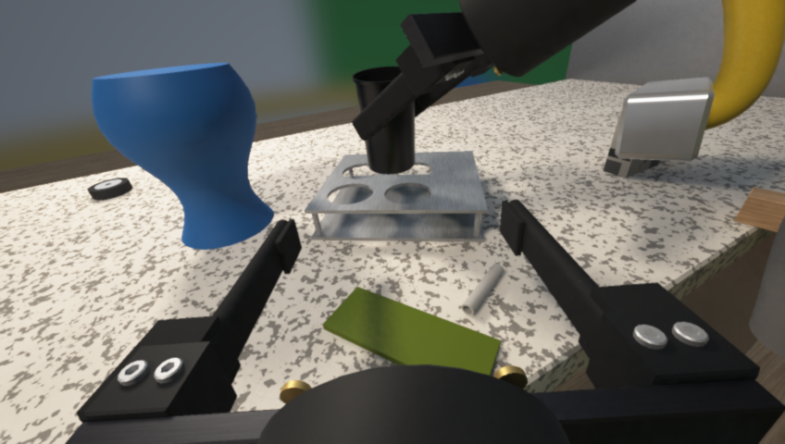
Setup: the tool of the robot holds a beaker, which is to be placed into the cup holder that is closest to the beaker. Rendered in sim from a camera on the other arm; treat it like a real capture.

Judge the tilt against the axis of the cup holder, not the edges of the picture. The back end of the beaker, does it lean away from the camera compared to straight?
No
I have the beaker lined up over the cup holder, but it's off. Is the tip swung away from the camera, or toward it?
Away from the camera.
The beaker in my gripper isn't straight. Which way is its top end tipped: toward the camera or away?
Toward the camera.
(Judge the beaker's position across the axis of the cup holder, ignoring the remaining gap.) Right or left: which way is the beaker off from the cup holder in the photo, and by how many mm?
Left, 11.3 mm
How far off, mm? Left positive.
11.3 mm
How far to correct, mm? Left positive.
-11.3 mm
